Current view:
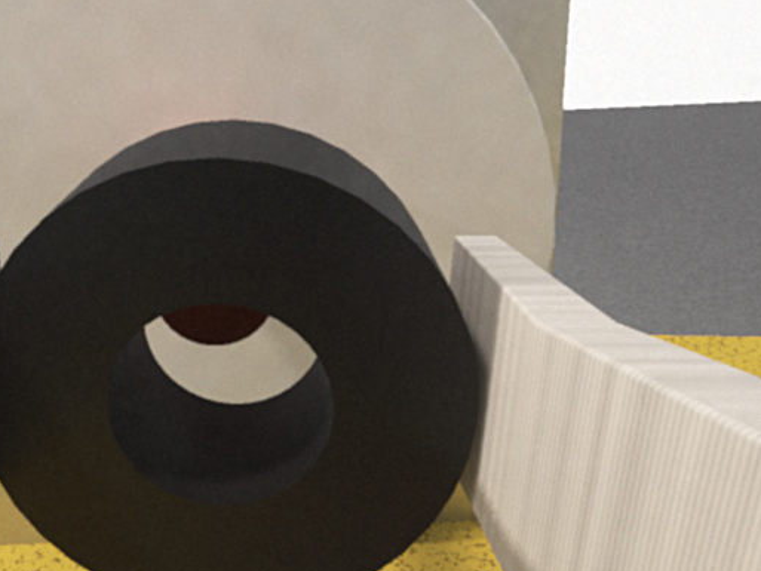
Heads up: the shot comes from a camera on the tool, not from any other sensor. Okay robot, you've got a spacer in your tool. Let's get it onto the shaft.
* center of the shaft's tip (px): [214, 290]
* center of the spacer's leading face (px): [233, 323]
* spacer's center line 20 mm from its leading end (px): [219, 404]
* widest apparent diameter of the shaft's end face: 123 px
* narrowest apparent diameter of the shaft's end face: 113 px
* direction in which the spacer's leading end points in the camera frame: [0.08, -0.35, 0.93]
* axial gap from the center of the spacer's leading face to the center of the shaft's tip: 1.6 mm
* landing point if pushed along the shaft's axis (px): [234, 317]
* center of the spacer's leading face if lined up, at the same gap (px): [213, 296]
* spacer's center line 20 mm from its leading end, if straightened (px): [229, 411]

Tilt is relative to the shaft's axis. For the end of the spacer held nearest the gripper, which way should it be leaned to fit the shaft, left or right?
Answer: right

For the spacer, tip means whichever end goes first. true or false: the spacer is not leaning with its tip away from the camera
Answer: false

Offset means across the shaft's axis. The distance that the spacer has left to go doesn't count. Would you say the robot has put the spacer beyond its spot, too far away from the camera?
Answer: Yes

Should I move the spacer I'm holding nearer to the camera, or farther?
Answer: I should move it nearer.
